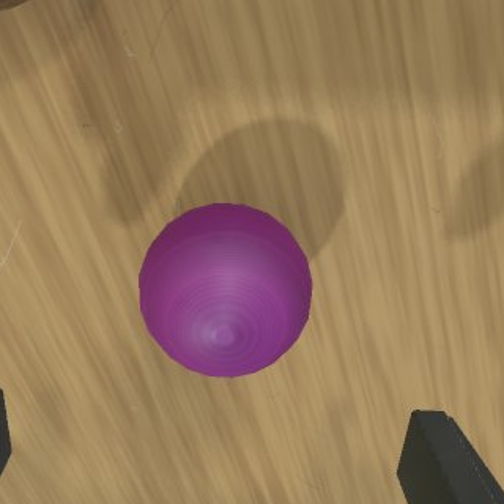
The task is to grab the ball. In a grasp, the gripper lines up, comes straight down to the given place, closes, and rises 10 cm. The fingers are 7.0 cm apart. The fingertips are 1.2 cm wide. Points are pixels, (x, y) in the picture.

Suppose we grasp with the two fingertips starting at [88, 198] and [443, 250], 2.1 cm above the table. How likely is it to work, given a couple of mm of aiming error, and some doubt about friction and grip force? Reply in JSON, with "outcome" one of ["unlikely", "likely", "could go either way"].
{"outcome": "could go either way"}
